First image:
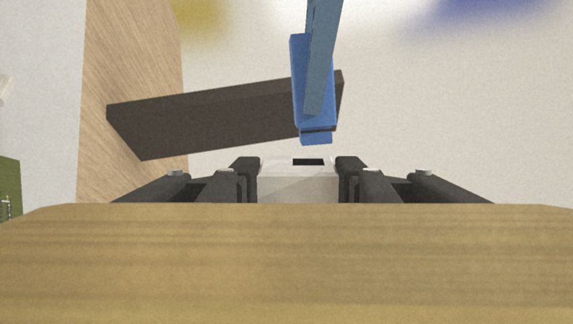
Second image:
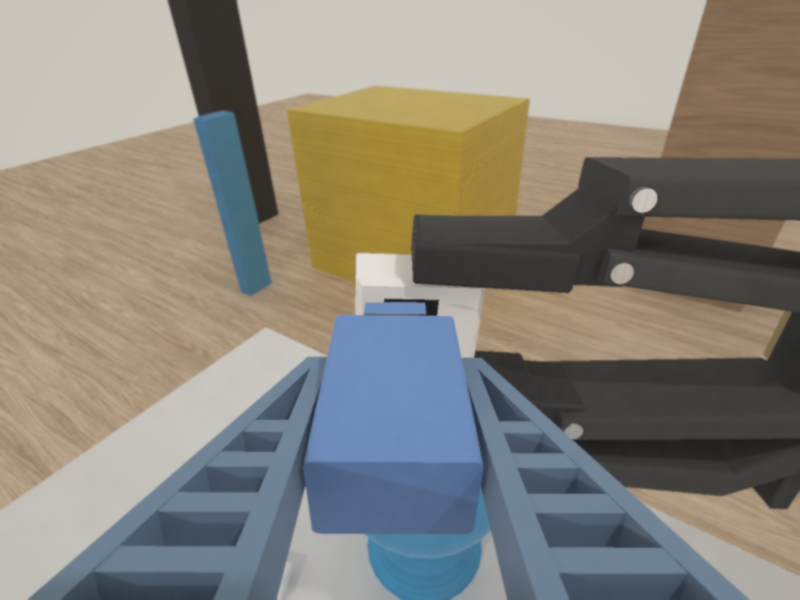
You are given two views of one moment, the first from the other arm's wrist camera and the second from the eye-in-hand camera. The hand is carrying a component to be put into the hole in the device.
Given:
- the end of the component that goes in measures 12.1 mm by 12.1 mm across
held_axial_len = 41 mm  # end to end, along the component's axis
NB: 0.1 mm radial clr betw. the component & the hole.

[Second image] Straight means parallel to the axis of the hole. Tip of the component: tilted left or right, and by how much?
Right by 5°

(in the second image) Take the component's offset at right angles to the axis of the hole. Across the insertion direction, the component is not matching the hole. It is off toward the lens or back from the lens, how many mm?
Toward the lens, 3.8 mm.

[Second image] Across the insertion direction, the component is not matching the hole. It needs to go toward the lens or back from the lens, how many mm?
Back from the lens, 3.8 mm.

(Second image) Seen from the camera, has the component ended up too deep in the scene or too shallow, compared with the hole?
Too shallow

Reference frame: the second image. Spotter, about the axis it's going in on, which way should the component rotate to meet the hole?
Clockwise

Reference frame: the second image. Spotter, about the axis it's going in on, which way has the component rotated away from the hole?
Counterclockwise

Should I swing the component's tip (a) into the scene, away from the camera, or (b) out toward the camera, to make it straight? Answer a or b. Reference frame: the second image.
a

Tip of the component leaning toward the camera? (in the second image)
Yes

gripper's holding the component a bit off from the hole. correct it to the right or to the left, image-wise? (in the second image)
to the right

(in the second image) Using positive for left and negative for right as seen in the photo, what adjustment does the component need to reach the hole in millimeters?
-3.3 mm

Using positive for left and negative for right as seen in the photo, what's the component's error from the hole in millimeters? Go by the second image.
+3.3 mm
